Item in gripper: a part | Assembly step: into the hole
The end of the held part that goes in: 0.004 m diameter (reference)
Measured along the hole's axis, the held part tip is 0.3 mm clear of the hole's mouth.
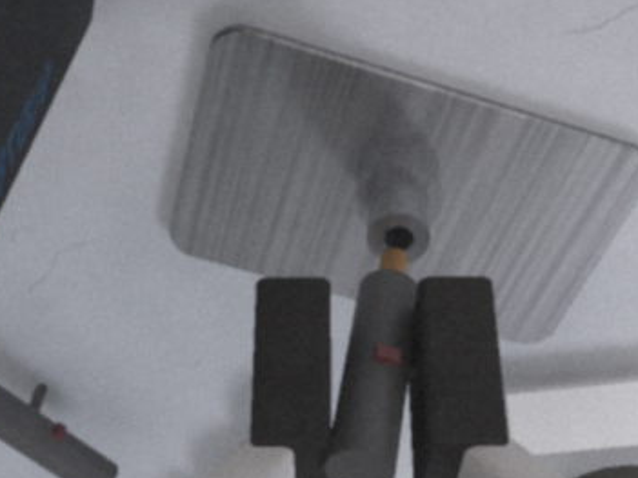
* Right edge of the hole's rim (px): (413, 239)
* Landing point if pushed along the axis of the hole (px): (394, 253)
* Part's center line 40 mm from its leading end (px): (360, 468)

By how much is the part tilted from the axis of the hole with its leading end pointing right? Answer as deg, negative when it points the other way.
+5.4

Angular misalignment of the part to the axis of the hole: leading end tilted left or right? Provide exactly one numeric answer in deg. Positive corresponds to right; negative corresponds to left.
+5.4
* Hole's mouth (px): (398, 239)
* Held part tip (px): (394, 254)

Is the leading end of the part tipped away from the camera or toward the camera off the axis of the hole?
Toward

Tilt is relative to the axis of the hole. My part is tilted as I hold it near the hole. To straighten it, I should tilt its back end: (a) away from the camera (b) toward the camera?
b
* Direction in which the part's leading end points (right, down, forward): [0.15, -0.76, 0.63]

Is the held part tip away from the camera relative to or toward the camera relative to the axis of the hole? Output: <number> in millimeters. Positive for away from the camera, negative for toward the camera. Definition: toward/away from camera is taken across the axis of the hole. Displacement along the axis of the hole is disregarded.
+3

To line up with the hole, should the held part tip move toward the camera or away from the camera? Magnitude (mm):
Toward, 3 mm
